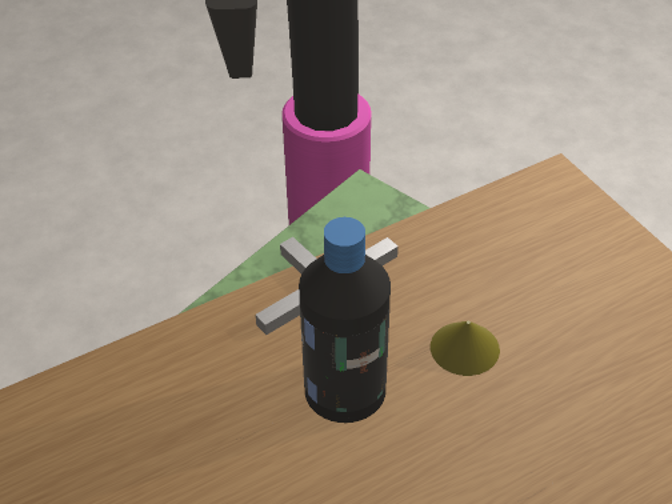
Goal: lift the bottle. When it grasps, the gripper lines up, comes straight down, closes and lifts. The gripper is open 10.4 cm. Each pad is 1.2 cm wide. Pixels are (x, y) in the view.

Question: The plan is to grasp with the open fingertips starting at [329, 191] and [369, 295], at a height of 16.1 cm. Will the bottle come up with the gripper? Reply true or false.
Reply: true
